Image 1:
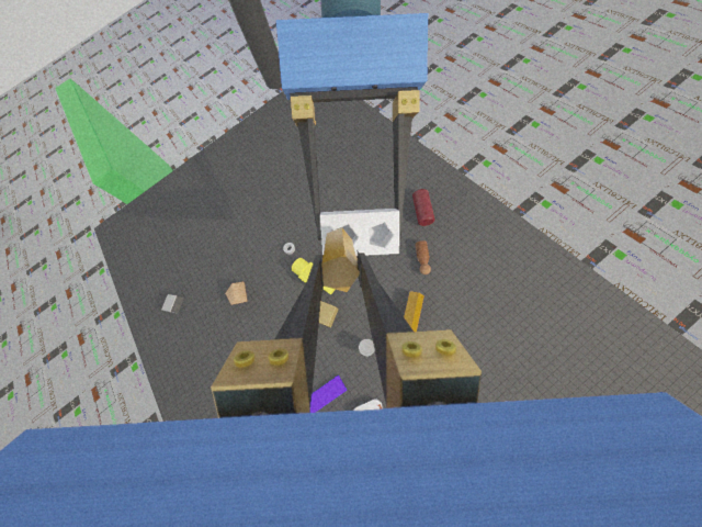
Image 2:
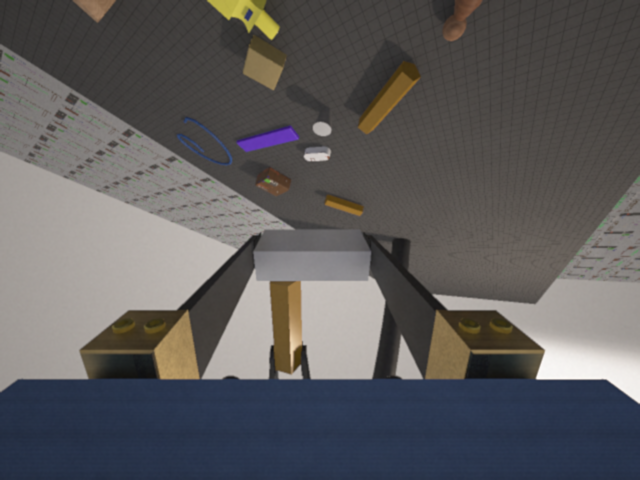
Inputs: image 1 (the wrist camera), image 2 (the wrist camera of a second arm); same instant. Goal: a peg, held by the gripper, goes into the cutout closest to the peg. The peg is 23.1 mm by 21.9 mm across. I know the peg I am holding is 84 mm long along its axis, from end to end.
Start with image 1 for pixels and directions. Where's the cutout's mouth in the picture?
[344, 237]

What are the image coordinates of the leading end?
[338, 240]

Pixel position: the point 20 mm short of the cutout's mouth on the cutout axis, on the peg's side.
[345, 243]

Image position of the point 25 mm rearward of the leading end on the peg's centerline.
[338, 248]

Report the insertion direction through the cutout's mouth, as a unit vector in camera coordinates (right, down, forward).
[-0.03, -0.31, 0.95]

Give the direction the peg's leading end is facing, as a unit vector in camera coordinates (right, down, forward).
[-0.02, -0.31, 0.95]

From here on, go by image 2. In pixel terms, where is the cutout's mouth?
[291, 265]

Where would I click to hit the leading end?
[284, 277]

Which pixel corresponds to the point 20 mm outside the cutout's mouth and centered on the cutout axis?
[292, 289]

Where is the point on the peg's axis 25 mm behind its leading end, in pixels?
[285, 306]

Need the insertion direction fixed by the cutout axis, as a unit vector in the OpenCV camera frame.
[0.00, -0.93, -0.38]

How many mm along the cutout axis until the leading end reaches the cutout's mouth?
10 mm

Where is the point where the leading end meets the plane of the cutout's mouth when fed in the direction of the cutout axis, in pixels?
[283, 265]

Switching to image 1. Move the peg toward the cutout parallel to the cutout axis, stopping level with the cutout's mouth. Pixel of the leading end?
[338, 238]

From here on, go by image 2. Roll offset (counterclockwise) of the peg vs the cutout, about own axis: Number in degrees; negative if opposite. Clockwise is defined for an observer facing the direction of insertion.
0.0

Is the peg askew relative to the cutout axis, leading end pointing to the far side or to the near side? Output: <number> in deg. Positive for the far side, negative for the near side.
-0.1

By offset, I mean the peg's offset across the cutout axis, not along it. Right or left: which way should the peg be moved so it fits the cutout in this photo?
right

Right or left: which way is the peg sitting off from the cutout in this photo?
left

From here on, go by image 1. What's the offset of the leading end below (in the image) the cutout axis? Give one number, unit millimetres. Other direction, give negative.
0
